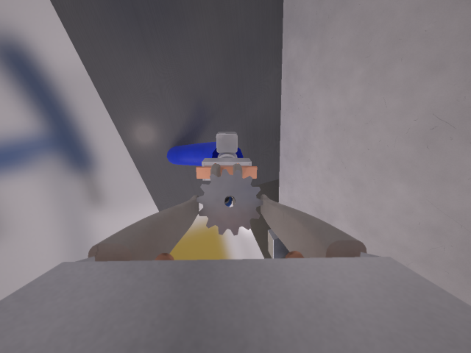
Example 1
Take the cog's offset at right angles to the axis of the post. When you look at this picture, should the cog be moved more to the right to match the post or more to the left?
left
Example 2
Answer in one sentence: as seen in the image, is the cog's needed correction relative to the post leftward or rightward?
Its needed correction is leftward.
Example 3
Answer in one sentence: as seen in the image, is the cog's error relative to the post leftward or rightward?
Its error is rightward.
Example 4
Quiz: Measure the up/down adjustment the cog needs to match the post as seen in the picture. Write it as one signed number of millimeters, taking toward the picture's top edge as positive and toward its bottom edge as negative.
+4 mm
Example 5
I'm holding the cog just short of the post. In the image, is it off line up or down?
down
